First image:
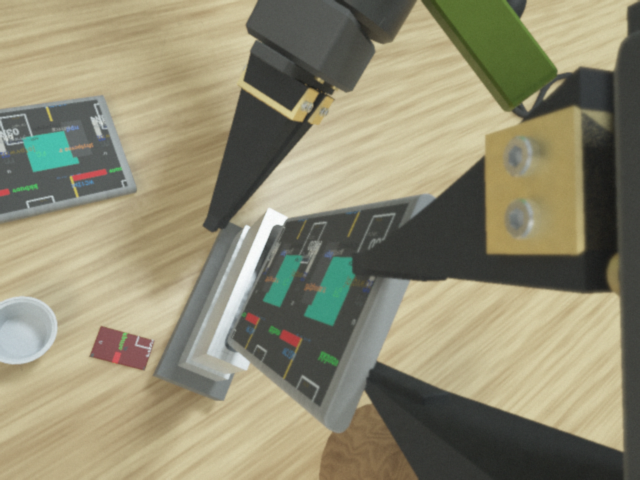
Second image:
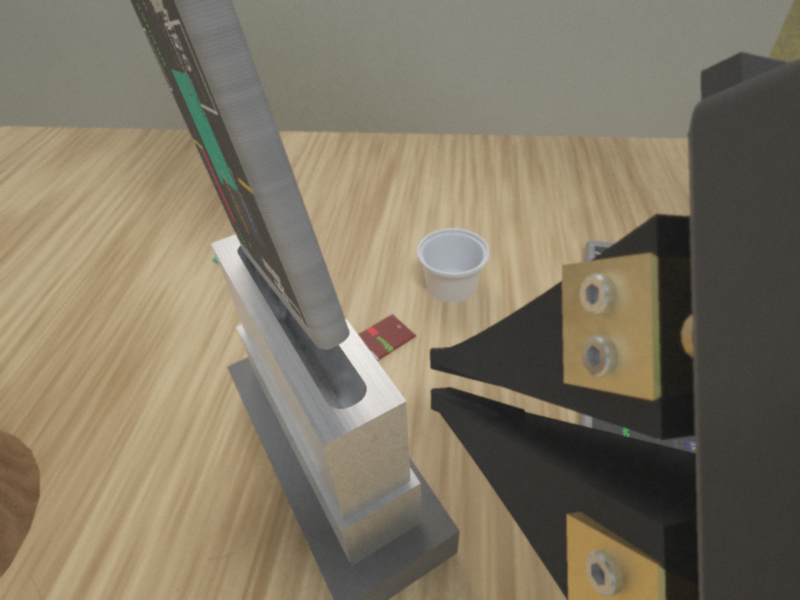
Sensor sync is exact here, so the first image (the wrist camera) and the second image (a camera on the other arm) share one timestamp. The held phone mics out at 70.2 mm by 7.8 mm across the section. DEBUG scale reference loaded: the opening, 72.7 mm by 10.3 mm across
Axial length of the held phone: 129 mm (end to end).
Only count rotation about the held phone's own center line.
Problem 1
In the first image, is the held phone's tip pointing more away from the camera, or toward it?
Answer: Away
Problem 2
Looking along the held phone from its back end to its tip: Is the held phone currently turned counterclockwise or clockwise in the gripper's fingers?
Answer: Clockwise
